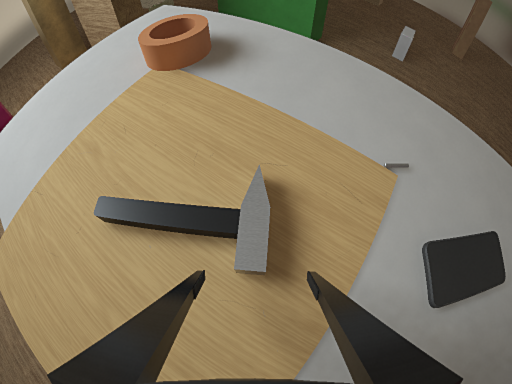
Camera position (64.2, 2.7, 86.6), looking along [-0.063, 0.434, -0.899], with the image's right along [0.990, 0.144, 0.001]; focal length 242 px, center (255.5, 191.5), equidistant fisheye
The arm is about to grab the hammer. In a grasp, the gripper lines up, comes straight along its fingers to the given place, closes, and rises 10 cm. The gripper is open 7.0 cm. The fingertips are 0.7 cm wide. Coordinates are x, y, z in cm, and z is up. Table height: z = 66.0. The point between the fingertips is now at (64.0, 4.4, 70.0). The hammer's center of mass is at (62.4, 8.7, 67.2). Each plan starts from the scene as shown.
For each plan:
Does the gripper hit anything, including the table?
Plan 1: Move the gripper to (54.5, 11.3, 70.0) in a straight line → No
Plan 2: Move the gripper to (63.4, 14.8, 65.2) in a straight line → Yes
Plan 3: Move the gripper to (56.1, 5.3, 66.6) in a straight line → Yes
